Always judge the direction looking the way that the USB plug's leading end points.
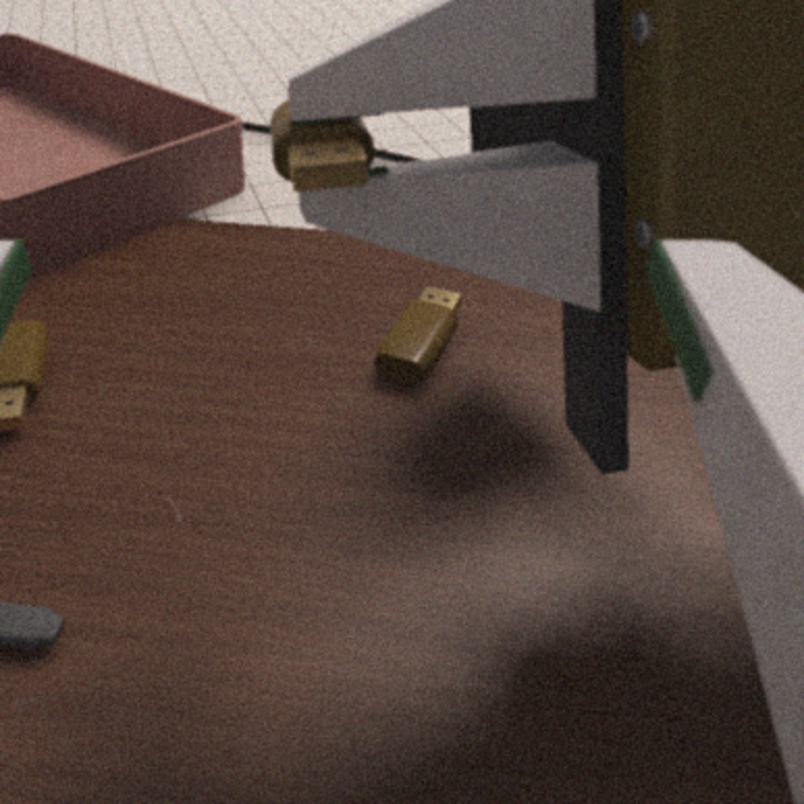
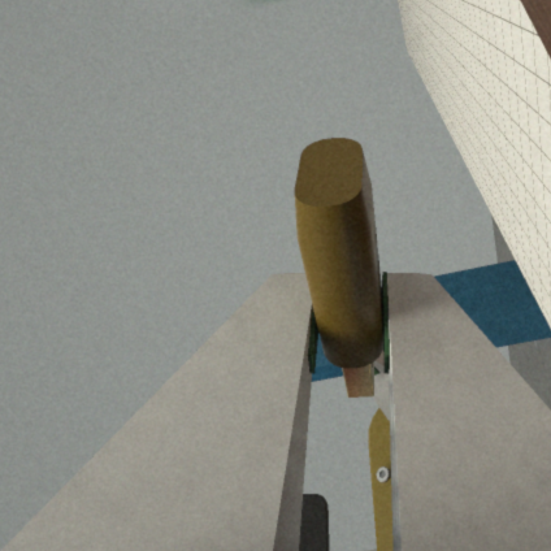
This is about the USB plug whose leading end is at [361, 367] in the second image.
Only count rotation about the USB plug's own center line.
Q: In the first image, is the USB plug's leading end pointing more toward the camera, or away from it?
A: toward

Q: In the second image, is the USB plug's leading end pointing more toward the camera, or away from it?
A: away
